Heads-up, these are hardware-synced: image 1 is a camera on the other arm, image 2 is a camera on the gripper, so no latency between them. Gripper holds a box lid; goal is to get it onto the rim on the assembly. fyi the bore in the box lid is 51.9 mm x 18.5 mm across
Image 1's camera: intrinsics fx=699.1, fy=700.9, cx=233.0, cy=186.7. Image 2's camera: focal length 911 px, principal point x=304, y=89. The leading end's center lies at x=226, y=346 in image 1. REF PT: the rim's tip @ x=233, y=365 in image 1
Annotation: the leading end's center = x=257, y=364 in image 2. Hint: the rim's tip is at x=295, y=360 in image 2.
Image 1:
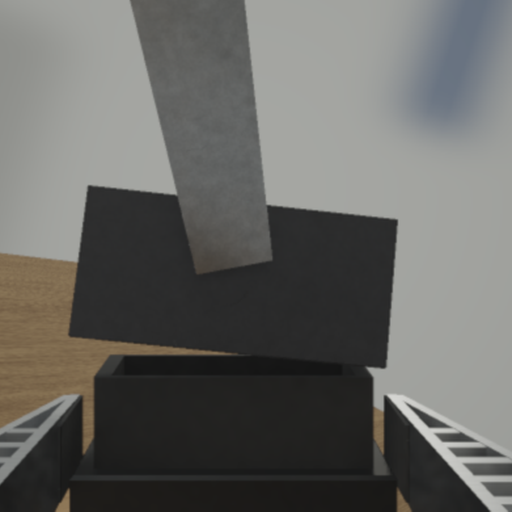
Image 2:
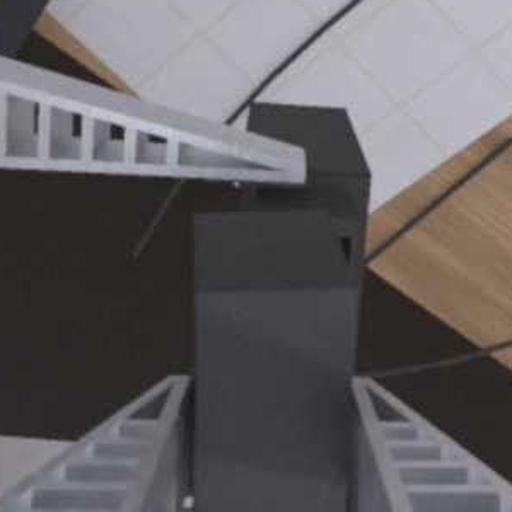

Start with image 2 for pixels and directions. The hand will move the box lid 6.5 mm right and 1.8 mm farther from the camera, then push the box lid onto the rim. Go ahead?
No. Swing the box lid's back end 6° left and 6° closer to the camera, pivoting on its leading end. Twist it 3° clockwise, as seen from its back end. Then make that move, and push it straight on.
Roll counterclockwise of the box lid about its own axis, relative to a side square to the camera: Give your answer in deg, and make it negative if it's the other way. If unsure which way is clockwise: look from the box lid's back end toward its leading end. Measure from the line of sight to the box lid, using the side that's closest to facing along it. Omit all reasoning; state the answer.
-9
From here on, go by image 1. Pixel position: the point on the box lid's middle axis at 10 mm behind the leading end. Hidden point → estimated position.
x=231, y=291
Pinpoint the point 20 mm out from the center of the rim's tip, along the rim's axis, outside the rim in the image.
x=233, y=261
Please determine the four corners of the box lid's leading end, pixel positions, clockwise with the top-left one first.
x=67, y=337, x=87, y=326, x=358, y=353, x=386, y=369
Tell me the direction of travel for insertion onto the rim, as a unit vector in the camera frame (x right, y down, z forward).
[0.00, 1.00, 0.00]
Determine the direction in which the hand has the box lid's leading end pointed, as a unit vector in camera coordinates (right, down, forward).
[-0.10, 0.99, -0.11]
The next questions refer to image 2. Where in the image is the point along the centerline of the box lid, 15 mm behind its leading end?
x=265, y=420
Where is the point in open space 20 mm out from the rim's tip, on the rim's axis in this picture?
x=298, y=421
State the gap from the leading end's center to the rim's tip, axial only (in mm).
5.1
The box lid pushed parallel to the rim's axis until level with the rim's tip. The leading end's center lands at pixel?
x=257, y=350
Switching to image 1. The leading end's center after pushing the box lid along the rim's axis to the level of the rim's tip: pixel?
x=226, y=374
